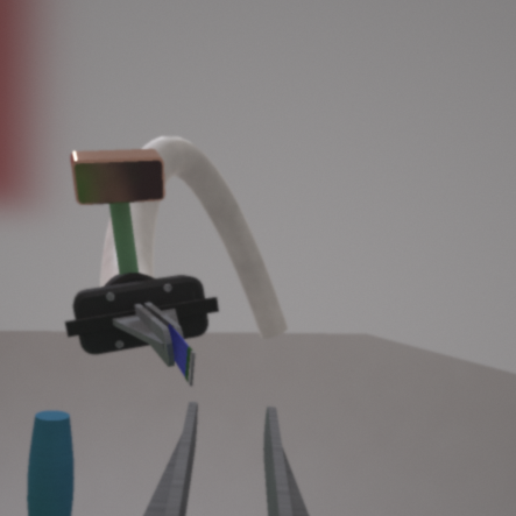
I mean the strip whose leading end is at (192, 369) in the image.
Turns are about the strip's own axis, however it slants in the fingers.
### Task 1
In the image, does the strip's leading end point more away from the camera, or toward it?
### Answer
Toward
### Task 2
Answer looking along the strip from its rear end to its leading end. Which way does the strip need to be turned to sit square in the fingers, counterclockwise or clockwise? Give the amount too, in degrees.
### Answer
Clockwise, 13°
